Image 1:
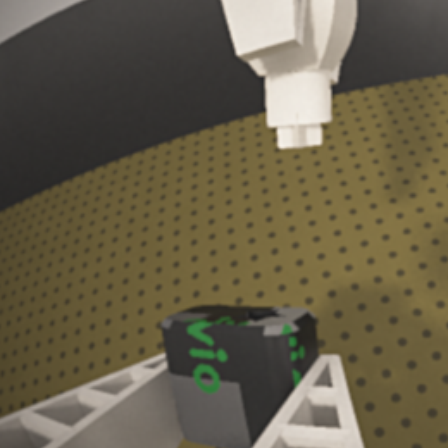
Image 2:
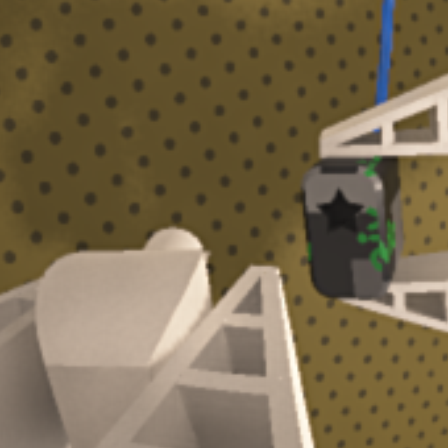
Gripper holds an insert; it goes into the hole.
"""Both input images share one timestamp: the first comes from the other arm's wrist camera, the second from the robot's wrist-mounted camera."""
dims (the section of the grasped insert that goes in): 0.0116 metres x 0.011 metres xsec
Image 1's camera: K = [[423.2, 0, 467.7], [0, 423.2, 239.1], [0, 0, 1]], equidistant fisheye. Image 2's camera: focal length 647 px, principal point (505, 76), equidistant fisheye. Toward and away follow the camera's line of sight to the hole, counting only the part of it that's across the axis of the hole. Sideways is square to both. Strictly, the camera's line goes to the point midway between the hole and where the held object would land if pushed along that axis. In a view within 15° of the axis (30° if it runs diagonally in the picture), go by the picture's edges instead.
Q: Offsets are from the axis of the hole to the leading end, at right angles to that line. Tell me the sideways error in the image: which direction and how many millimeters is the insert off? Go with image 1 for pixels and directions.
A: Right, 11 mm
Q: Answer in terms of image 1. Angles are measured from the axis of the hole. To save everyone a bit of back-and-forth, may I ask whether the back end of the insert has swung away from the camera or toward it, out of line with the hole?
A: Toward
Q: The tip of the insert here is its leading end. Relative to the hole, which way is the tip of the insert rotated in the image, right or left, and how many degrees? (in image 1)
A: Right, 5.8 degrees
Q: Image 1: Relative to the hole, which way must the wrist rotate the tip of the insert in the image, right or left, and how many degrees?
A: Left, 5.8 degrees
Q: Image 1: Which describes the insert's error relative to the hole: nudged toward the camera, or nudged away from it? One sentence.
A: It's nudged away from the camera.
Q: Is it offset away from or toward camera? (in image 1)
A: Away
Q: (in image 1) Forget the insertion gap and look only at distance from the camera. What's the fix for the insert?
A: Move it toward the camera.
